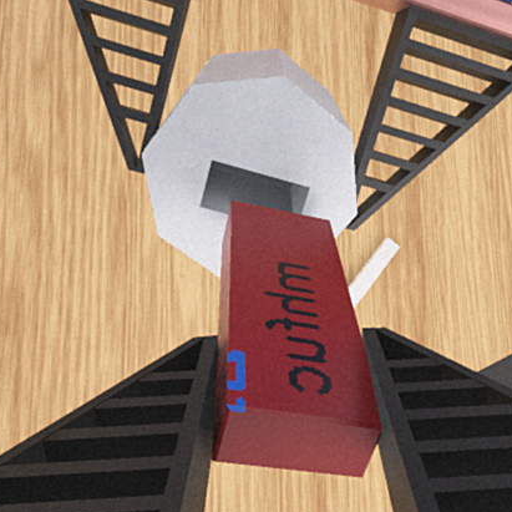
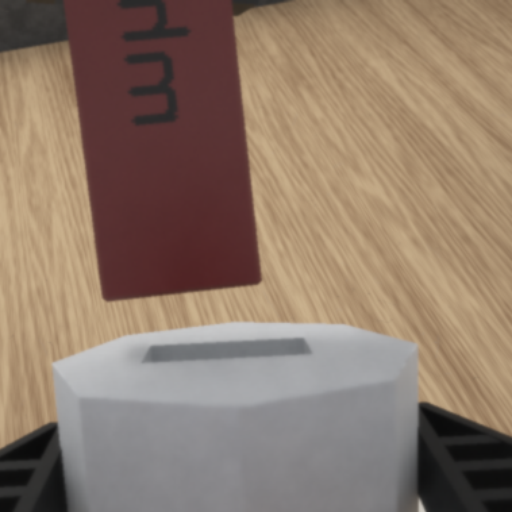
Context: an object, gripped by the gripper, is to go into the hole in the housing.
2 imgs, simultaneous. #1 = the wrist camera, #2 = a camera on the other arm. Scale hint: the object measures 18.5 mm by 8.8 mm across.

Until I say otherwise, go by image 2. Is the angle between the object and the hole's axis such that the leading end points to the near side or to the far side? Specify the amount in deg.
6 degrees to the near side
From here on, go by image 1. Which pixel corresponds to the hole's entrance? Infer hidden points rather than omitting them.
(254, 197)
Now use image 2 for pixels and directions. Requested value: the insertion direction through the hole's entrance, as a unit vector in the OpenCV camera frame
[0.05, 0.98, 0.18]
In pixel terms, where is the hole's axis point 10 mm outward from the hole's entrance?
(222, 265)
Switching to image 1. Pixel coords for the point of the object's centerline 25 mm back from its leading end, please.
(283, 306)
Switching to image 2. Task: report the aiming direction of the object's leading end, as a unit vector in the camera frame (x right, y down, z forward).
[0.11, 0.99, 0.08]
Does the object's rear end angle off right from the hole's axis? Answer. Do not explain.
no
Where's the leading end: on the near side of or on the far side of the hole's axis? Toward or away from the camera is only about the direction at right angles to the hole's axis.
far side
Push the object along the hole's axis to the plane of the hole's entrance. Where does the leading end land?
(187, 346)
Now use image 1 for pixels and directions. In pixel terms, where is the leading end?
(275, 230)
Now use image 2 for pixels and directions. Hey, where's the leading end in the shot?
(183, 292)
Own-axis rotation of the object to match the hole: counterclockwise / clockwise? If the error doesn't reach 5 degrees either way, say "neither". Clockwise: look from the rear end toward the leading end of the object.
neither
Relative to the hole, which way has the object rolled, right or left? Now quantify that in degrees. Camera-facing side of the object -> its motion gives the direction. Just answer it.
3 degrees right
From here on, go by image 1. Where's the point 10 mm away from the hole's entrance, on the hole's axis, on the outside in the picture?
(254, 215)
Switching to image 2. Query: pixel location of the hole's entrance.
(227, 349)
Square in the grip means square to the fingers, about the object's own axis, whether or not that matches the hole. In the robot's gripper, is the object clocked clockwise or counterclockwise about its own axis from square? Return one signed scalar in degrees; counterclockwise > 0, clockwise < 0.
-16
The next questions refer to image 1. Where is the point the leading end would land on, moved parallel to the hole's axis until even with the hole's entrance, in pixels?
(275, 217)
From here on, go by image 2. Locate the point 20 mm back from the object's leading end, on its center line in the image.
(164, 125)
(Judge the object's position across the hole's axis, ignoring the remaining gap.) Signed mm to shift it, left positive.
-5 mm
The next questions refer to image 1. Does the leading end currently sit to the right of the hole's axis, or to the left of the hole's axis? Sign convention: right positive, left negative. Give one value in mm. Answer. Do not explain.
+4
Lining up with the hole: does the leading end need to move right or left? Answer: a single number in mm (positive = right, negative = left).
-4
